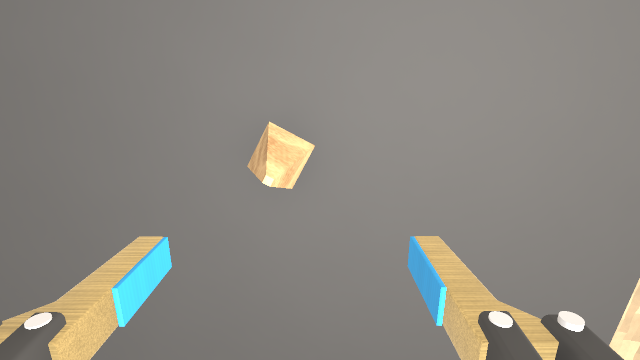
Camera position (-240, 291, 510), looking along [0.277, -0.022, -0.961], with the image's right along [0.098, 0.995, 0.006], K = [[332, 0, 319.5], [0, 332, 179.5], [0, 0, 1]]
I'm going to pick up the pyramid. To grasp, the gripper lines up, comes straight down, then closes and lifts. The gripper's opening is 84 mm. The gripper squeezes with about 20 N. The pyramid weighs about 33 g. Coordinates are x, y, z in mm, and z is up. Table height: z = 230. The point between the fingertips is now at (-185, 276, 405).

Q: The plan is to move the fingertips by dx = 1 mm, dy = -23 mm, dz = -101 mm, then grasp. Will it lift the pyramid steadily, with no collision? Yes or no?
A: Yes

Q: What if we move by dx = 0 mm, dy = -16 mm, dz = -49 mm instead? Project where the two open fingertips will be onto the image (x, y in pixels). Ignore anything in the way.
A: (181, 206) and (350, 206)

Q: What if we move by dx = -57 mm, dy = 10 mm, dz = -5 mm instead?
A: (166, 81) and (429, 81)
